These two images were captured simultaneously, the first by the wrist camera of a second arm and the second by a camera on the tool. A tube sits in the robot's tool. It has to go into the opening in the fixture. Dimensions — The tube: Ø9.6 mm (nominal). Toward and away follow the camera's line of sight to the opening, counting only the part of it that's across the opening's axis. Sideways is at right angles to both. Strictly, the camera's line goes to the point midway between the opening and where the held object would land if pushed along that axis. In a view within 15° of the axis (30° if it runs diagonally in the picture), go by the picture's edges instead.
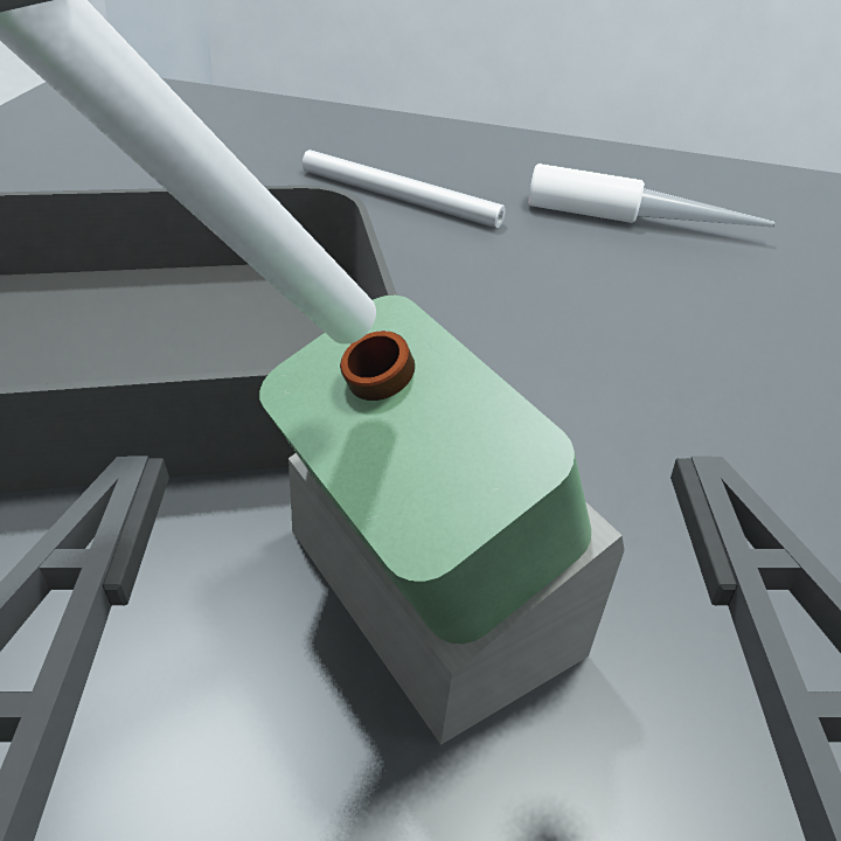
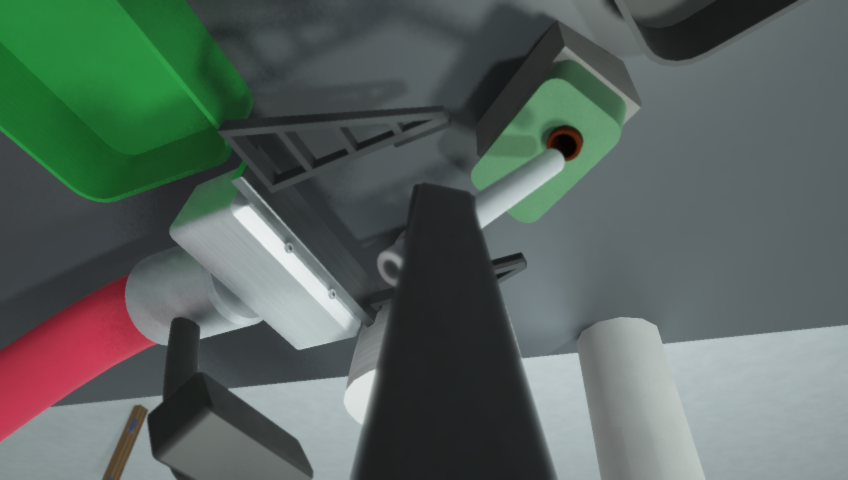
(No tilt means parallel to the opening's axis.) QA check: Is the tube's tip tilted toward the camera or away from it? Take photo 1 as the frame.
The tip is tilted 6° away from the camera.
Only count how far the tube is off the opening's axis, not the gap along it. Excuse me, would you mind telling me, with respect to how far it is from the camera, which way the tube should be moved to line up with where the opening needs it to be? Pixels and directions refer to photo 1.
Farther from the camera
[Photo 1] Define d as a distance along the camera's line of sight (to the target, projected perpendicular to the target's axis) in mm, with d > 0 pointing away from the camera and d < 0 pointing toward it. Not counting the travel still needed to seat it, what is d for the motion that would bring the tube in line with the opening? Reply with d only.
2.1
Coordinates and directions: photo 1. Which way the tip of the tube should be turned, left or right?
It should be turned to the left.
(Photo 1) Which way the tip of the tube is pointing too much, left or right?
It points too much to the right.
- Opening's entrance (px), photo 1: x=373, y=356
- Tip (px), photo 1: x=351, y=319
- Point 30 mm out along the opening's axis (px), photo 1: x=313, y=233
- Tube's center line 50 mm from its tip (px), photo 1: x=144, y=118
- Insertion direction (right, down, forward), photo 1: [0.27, 0.58, 0.76]
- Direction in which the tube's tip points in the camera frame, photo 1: [0.44, 0.39, 0.81]
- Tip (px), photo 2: x=552, y=161
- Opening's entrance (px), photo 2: x=563, y=146
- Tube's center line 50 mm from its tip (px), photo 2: x=483, y=207
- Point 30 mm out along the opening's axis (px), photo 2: x=548, y=180
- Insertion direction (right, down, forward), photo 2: [0.38, -0.53, 0.76]
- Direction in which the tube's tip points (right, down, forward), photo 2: [0.59, -0.39, 0.71]
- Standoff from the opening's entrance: 12.3 mm
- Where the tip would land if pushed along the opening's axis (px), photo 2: x=558, y=148
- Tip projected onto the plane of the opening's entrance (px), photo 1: x=374, y=365
